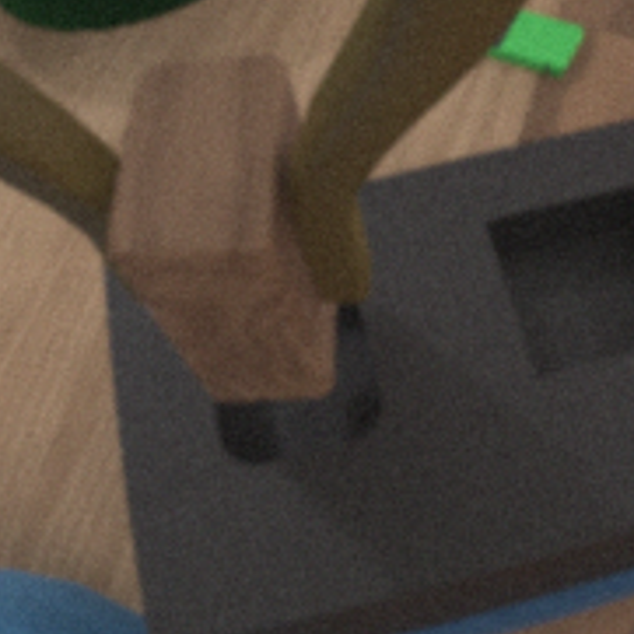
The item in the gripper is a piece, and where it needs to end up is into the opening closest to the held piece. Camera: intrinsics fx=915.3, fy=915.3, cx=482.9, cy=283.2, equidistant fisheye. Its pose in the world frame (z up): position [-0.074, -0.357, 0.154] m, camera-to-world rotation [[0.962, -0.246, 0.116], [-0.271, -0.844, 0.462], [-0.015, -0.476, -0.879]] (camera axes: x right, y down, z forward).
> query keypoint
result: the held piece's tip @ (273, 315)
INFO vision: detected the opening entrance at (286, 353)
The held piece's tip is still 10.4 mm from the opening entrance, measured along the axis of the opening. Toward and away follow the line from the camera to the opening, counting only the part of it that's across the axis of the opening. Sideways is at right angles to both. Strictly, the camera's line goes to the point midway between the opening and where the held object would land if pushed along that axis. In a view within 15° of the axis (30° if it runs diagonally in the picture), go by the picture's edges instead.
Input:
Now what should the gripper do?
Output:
Twist the piece 12° counterclockwise, as seen from its upper end. Then guide it straight in.

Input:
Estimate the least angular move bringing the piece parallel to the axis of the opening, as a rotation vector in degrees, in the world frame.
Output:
[0, 0, 0]

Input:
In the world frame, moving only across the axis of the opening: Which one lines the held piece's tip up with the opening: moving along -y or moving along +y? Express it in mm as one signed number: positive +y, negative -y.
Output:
-0.7

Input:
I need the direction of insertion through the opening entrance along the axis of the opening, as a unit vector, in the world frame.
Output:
[0.00, 0.00, -1.00]

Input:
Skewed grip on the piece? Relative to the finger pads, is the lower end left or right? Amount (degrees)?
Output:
0°

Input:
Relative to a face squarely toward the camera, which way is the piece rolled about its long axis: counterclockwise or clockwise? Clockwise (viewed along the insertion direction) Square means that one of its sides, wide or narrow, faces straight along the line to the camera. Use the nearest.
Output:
clockwise
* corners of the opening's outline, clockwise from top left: (195, 281), (344, 243), (390, 432), (225, 473)
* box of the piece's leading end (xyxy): [211, 237, 334, 399]
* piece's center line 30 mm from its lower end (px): (215, 189)
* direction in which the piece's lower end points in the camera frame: [0.01, 0.48, 0.88]
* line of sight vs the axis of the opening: 27°
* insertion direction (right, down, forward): [0.02, 0.48, 0.88]
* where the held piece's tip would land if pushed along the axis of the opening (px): (289, 348)
